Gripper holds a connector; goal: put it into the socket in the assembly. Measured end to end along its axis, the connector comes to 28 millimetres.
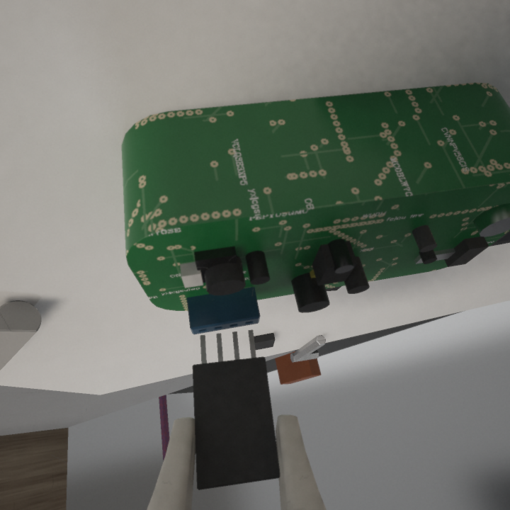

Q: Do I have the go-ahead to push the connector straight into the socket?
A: No. Swing the connector's tail end 4 degrees right and 2 degrees away from the camera, pivoting on its tip. Move the connector 0.9 mm away from the camera. Then slide it straight in.
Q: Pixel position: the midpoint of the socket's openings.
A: (226, 326)
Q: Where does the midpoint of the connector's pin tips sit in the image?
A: (226, 333)
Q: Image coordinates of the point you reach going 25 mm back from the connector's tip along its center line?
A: (237, 463)
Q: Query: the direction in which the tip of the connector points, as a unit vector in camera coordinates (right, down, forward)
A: [-0.12, -0.87, 0.47]
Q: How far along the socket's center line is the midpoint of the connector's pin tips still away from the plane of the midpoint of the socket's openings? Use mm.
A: 1.7 mm
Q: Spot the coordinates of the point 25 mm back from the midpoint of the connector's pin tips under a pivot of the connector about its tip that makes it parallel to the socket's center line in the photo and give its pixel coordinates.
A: (246, 461)
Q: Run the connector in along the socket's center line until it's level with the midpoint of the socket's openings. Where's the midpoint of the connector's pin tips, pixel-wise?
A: (225, 325)
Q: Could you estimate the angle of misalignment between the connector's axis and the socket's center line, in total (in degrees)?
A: 4 degrees
